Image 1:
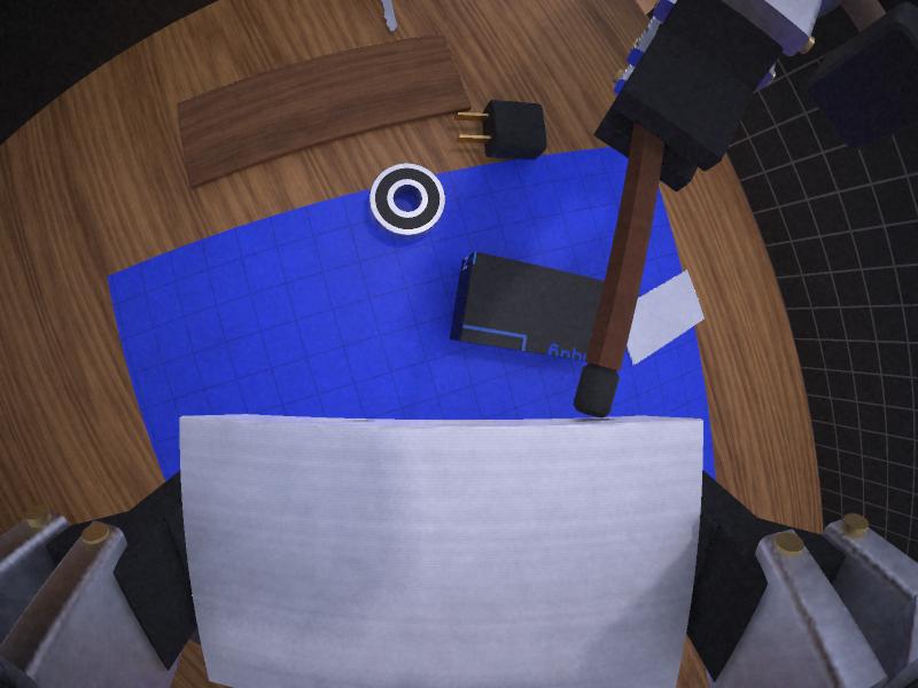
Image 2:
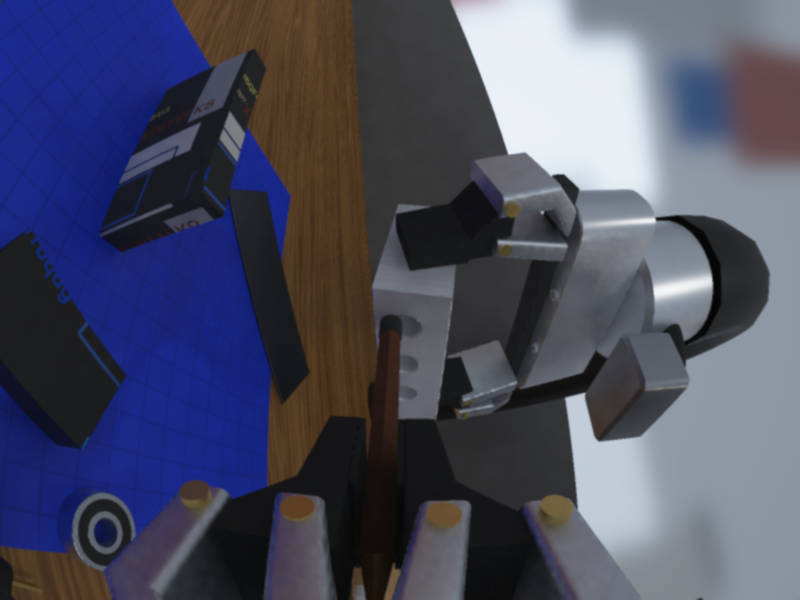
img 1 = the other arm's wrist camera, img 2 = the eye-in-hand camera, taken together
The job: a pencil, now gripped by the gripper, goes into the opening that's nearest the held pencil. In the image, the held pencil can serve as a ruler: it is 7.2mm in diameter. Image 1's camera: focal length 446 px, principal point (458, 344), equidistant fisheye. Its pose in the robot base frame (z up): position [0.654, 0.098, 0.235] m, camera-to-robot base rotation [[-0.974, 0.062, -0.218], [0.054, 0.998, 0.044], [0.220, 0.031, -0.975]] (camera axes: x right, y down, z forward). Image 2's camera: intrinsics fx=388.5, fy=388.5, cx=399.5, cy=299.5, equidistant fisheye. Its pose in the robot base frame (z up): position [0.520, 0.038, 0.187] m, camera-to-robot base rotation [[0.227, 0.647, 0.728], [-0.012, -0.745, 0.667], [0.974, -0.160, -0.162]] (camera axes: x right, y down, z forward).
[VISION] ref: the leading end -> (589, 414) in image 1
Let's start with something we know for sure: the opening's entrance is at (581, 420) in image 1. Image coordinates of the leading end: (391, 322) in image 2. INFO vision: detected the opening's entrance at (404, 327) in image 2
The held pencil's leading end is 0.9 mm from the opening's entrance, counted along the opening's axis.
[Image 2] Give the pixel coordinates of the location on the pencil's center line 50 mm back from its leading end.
(383, 447)
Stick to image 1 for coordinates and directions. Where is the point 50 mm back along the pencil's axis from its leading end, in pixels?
(644, 165)
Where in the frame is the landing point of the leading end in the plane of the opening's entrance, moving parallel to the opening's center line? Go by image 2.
(391, 320)
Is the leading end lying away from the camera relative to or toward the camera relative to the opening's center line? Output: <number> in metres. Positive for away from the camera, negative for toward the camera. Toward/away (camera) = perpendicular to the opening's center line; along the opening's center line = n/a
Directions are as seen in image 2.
-0.0021
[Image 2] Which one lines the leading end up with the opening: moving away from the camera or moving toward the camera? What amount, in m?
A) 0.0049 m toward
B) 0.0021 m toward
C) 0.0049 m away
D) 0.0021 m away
D
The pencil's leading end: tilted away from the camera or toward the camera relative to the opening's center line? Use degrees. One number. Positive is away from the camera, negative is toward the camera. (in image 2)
15.9
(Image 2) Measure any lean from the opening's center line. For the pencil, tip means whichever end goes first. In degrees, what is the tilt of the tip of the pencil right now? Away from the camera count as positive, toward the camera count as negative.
+15.9°
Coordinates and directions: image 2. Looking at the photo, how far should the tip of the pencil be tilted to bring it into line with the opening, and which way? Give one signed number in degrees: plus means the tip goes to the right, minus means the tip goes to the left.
5.8°
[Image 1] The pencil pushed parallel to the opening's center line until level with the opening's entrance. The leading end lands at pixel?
(589, 418)
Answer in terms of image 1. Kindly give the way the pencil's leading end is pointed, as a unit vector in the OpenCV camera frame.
[-0.25, 0.97, 0.02]
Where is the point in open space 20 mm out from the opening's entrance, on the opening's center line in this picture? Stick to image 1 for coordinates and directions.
(578, 307)
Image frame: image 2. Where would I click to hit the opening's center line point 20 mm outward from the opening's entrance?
(393, 377)
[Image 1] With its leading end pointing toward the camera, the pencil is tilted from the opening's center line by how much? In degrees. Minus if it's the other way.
-3.9
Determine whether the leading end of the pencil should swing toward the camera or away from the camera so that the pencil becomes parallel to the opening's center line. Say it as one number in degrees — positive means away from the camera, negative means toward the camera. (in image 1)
-3.9
